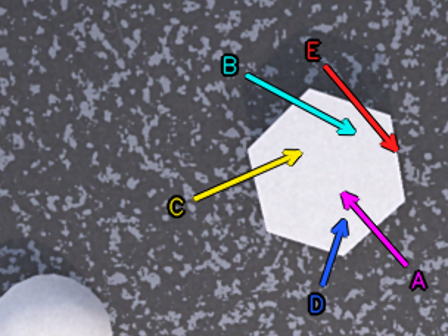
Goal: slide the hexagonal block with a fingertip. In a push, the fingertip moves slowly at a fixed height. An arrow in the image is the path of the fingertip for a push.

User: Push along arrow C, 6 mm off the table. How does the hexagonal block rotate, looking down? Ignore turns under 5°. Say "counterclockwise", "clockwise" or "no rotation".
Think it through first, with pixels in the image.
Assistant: The push goes from (195, 198) to (298, 153).
In the image, it goes mostly right.
The center of mass is at (326, 176).
The push's line passes above the center of mass.
Pushing right, above the center of mass, turns it clockwise.
Answer: clockwise
